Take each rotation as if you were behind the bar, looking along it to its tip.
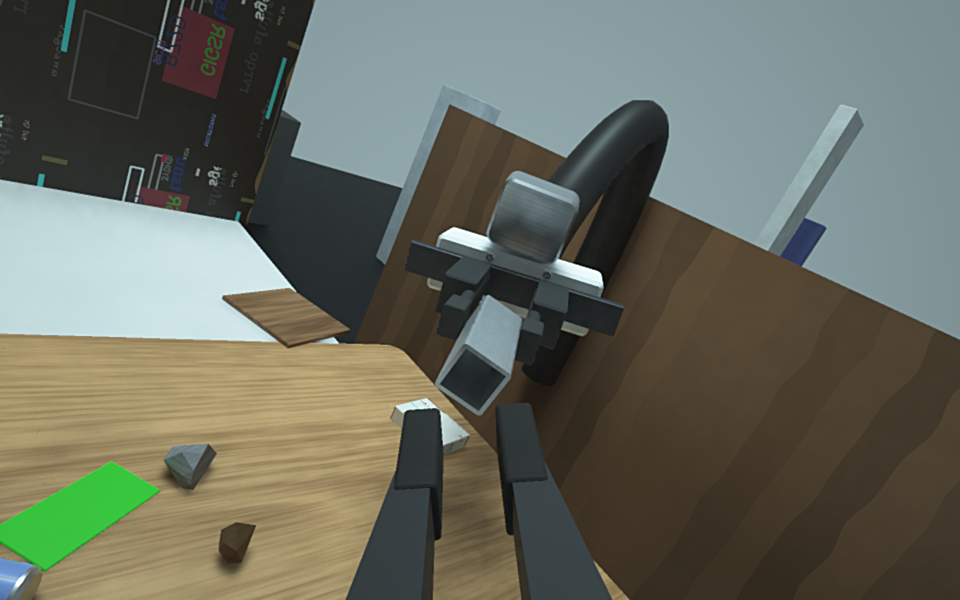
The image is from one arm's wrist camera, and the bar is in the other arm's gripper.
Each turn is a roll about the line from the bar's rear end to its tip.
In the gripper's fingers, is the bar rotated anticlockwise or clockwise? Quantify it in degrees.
Anticlockwise, 19.1 deg
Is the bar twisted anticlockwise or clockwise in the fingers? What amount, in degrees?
Anticlockwise, 19.1 deg
